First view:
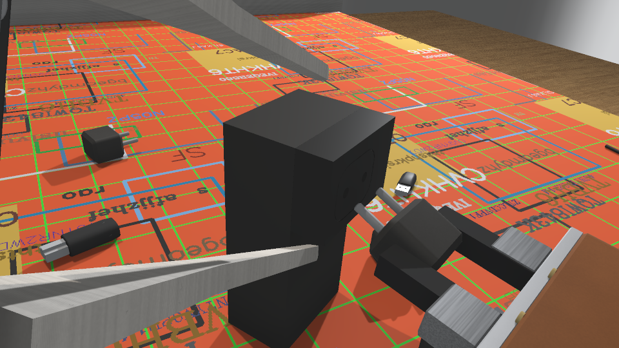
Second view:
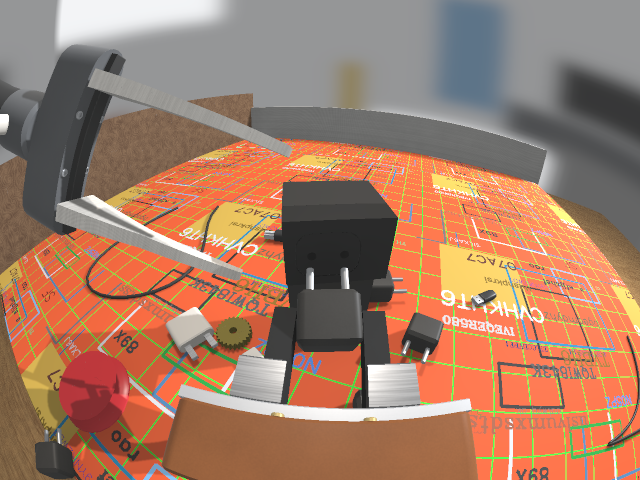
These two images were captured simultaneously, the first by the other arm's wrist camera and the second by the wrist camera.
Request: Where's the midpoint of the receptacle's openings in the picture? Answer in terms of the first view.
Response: (355, 184)

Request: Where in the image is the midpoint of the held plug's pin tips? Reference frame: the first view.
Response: (367, 197)

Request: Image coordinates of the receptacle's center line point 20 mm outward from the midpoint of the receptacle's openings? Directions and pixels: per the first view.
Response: (393, 198)

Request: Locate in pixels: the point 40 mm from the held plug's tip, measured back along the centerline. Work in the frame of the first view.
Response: (431, 258)

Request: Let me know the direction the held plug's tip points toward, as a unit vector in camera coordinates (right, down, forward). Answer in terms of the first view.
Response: [-0.69, -0.67, 0.27]

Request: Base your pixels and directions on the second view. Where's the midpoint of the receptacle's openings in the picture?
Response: (328, 255)

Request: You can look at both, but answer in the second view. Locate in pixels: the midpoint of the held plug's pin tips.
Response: (327, 268)

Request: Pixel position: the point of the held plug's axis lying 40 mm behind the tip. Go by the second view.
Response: (329, 340)

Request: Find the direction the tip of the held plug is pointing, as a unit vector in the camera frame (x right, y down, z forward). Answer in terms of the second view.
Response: [-0.01, -0.84, 0.55]

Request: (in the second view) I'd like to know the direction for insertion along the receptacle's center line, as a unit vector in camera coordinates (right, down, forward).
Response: [-0.12, -0.54, 0.83]

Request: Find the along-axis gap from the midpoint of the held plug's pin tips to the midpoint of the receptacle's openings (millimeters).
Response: 7.8 mm

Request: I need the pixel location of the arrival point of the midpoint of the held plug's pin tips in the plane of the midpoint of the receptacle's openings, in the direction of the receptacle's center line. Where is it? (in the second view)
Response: (325, 260)

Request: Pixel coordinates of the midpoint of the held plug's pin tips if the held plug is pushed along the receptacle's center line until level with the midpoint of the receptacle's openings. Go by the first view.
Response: (353, 192)

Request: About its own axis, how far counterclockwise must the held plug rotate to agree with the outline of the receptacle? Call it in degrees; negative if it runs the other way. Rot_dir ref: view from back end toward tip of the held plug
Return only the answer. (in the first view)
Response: -1

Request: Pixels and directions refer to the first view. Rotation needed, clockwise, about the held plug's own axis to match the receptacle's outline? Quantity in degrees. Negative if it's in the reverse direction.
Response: 1

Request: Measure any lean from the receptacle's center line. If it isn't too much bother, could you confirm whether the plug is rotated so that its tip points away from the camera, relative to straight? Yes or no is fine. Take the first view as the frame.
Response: No

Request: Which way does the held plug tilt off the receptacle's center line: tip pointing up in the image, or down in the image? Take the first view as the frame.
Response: up
